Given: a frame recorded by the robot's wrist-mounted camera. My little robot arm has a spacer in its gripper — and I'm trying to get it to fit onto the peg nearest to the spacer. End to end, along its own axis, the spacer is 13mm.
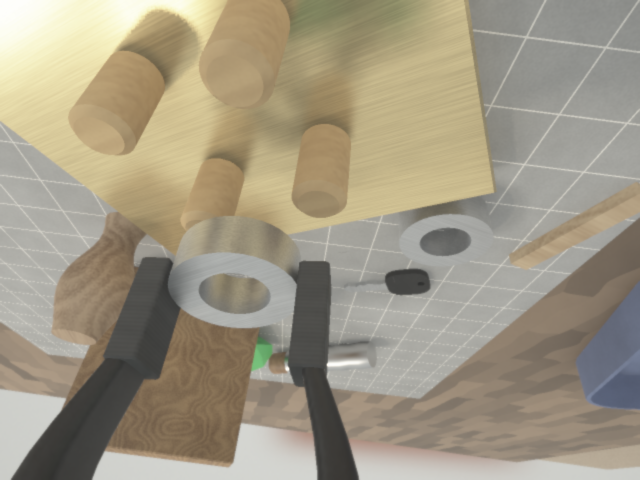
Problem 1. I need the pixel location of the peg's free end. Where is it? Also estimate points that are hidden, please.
[203, 231]
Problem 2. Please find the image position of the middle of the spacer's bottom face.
[241, 258]
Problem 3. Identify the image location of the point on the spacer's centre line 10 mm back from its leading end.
[236, 285]
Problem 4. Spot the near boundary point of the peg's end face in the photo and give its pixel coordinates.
[205, 221]
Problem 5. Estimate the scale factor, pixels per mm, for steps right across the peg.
3.3
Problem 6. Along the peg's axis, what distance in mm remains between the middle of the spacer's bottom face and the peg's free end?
8 mm
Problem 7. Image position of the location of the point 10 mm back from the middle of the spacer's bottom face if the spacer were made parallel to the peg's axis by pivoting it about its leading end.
[234, 287]
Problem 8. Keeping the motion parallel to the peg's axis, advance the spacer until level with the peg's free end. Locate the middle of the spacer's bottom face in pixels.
[246, 237]
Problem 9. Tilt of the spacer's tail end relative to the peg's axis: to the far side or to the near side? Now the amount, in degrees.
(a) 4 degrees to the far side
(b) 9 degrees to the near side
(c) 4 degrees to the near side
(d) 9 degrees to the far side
b
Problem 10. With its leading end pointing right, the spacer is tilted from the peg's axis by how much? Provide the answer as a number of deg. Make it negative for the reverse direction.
-2
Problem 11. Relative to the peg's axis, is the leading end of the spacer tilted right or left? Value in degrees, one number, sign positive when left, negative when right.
2
